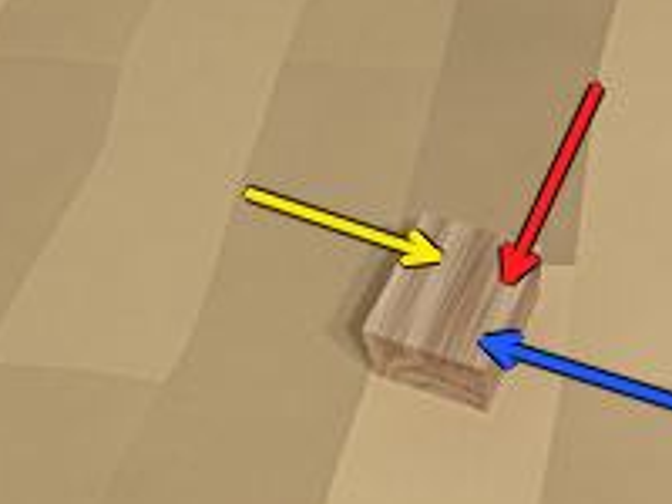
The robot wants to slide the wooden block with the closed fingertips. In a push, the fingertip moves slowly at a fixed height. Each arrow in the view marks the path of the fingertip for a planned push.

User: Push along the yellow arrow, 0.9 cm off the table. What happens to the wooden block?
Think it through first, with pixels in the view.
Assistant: The push goes from [249, 193] to [435, 256].
In the view, it goes mostly right.
The center of mass is at [456, 310]. Projected to the push's height, it's at [455, 304].
The push's line passes above the center of mass.
Pushing right, above the center of mass, turns it clockwise.
Answer: It slides, and turns clockwise by about 25° (seen from above).
